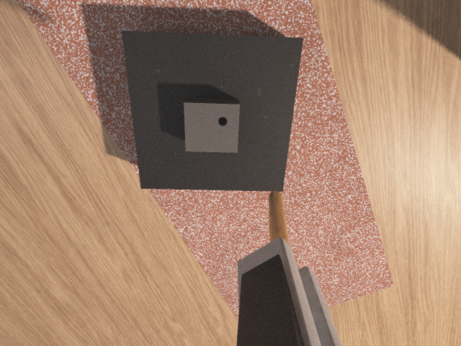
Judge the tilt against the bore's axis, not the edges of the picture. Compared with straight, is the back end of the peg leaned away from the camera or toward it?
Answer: Toward the camera
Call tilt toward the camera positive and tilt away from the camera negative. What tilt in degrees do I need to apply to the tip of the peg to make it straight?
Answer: +5°
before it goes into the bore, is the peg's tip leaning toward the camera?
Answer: no
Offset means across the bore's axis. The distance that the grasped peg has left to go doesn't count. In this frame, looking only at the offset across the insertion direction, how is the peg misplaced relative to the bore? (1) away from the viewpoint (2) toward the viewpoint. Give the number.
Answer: 1
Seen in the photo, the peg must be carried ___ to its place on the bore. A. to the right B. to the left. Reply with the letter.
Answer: B
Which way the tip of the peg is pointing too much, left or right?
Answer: It points too much to the right.
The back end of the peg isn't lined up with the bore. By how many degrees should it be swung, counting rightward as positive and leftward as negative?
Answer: +7°
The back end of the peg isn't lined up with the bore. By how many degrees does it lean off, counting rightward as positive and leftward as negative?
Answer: -7°
